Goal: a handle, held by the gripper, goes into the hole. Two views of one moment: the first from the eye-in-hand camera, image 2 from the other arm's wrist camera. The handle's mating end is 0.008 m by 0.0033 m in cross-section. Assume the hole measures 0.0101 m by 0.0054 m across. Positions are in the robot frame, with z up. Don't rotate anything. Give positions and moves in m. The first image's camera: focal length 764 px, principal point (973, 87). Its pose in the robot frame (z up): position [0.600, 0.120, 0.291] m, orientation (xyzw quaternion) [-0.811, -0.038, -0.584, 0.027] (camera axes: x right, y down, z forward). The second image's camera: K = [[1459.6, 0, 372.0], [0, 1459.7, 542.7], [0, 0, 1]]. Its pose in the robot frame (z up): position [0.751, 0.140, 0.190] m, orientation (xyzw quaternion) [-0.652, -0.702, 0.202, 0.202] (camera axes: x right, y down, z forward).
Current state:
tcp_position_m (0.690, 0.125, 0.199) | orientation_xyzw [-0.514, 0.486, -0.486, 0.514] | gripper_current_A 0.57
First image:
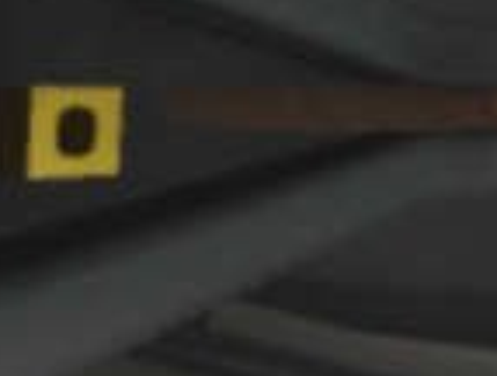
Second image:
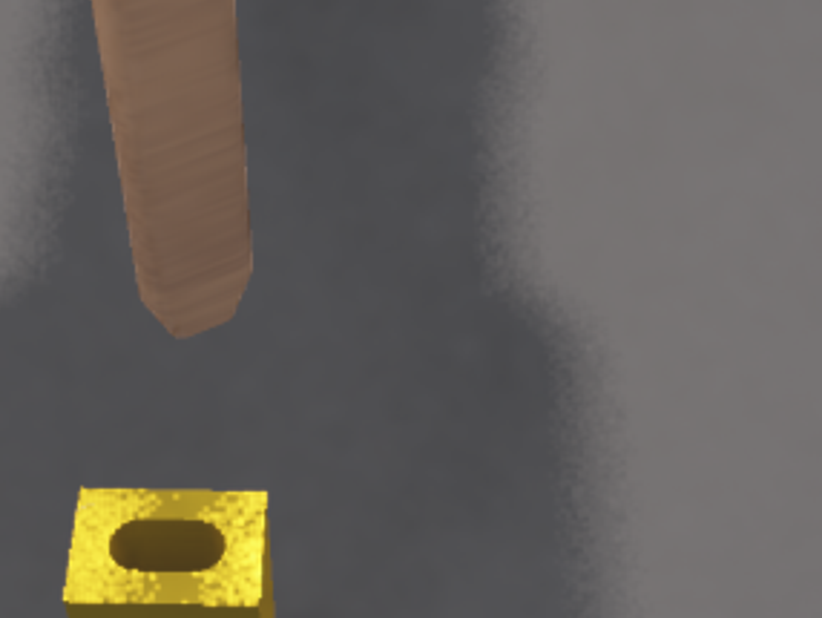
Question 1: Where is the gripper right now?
(0.690, 0.125, 0.199)

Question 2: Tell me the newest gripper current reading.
0.57 A
